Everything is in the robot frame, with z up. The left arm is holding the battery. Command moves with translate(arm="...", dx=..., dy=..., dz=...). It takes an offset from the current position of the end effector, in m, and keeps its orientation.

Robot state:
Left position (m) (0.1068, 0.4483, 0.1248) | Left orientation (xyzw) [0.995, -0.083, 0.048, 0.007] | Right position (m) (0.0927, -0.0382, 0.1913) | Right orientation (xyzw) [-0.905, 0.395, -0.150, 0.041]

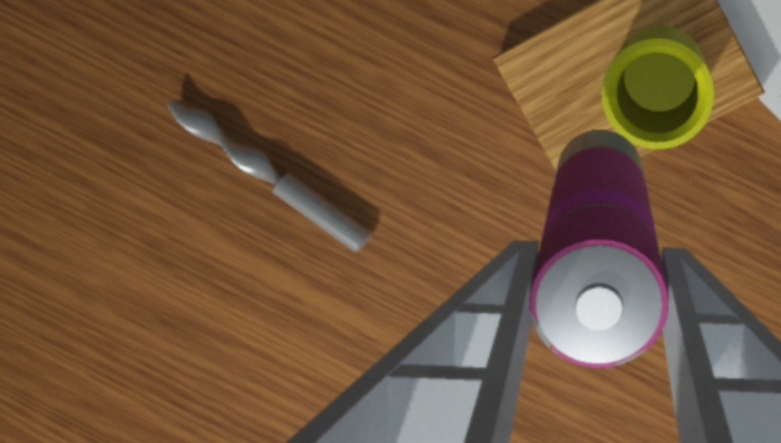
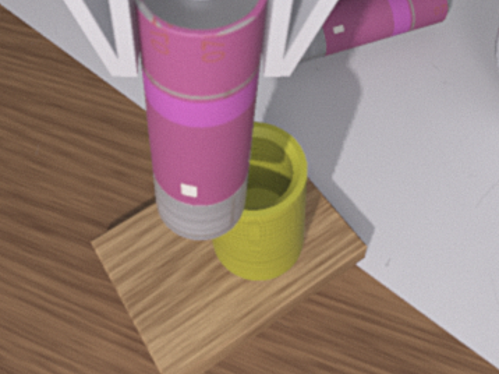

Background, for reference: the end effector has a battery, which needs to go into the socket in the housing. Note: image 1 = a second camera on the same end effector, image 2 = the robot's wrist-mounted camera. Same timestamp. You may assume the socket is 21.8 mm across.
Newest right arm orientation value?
[-0.905, 0.395, -0.150, 0.041]
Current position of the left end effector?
(0.1068, 0.4483, 0.1248)
